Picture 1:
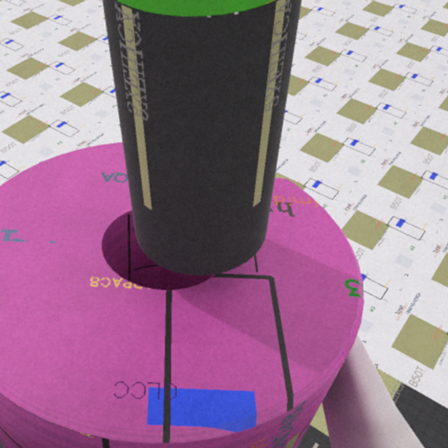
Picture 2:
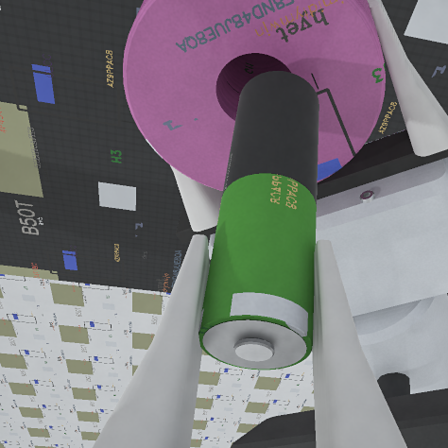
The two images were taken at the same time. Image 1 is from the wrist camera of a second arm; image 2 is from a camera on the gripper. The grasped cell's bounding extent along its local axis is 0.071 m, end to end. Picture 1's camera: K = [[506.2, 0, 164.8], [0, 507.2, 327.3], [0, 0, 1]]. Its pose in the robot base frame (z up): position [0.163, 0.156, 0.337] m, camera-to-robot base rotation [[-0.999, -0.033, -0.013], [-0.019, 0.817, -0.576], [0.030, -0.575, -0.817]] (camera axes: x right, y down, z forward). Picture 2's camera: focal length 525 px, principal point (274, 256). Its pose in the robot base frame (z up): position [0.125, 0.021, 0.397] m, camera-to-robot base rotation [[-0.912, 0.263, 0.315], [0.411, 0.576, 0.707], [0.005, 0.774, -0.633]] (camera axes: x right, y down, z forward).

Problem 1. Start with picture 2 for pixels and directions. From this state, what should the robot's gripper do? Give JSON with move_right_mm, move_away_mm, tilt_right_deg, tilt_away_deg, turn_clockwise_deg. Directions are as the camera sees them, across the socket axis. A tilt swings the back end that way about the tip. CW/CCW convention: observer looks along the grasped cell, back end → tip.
{"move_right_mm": -6.2, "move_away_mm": 0.1, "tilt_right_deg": 3, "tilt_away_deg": -6, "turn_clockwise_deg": 0}
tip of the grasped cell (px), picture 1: (200, 227)
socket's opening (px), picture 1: (164, 244)
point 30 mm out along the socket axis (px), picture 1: (174, 65)
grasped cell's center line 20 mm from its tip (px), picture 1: (200, 112)
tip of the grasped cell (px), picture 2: (279, 105)
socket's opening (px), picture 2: (256, 92)
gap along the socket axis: 6.3 mm
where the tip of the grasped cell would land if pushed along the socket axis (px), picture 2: (279, 92)
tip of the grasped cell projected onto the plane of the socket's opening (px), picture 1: (196, 256)
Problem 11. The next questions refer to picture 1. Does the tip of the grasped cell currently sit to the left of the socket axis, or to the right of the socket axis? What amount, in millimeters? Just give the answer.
right, 5.7 mm
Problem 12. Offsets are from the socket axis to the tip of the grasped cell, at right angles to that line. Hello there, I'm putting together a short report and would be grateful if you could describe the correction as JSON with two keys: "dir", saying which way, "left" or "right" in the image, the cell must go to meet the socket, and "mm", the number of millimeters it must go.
{"dir": "left", "mm": 5.7}
